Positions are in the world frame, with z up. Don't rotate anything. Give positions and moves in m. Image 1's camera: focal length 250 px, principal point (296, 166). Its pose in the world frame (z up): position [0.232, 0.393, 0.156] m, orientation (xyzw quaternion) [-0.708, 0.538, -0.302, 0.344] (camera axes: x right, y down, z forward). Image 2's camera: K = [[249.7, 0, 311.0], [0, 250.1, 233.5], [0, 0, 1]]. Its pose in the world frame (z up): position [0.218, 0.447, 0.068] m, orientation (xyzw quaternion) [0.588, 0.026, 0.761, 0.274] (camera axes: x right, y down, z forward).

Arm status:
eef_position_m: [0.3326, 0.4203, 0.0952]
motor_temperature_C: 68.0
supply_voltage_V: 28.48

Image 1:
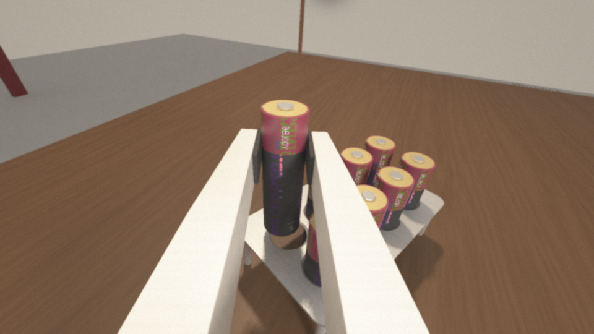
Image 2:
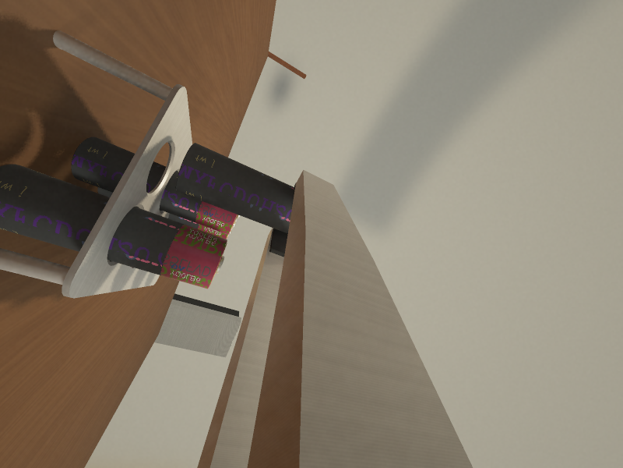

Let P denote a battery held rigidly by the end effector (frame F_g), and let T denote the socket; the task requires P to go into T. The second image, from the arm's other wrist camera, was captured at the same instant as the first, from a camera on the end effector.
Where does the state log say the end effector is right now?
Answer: [0.3326, 0.4203, 0.0952]

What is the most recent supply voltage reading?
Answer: 28.48 V
